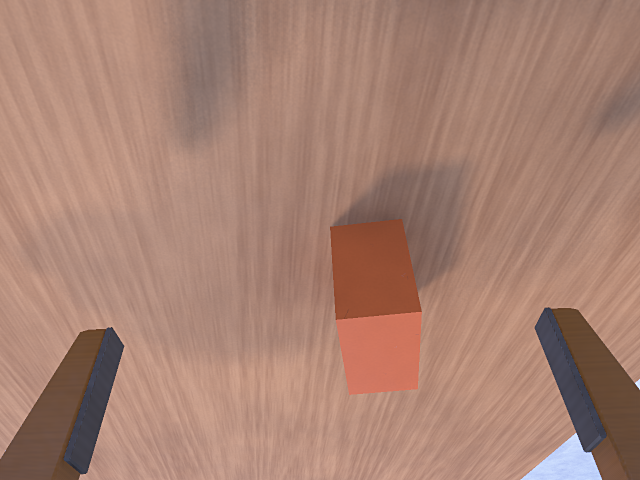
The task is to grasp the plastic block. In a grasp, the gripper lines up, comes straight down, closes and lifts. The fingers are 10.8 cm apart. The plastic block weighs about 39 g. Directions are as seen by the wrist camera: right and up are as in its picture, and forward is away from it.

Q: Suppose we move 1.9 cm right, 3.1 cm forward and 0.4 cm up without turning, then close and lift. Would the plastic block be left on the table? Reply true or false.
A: false

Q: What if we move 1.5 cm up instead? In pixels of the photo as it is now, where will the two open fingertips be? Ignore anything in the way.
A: (119, 279) and (538, 259)

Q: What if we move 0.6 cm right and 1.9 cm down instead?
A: (142, 409) and (561, 390)

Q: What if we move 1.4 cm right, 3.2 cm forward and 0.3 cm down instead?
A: (203, 323) and (535, 308)
